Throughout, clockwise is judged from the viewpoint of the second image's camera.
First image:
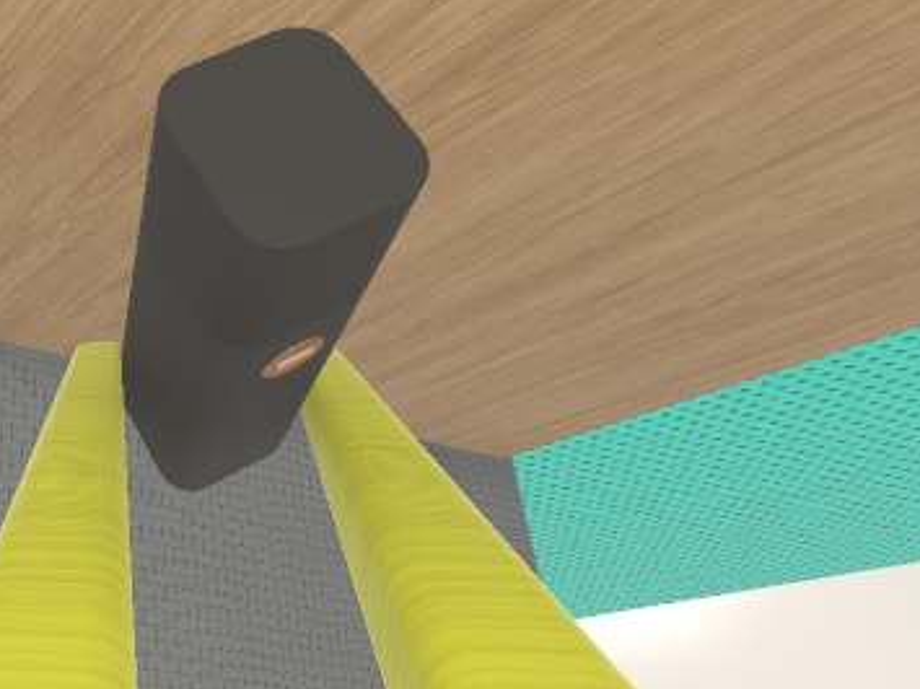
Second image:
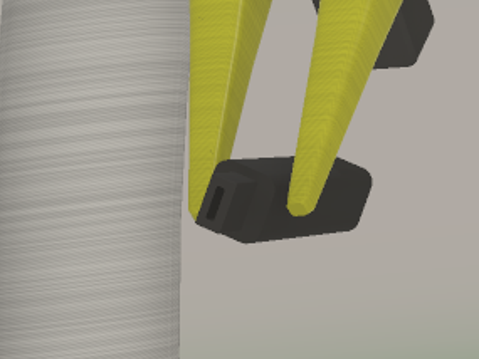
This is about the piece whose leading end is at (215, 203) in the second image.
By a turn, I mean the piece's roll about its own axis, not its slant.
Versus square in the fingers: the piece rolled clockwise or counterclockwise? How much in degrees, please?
Clockwise, 27°

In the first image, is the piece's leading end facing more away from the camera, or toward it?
Away
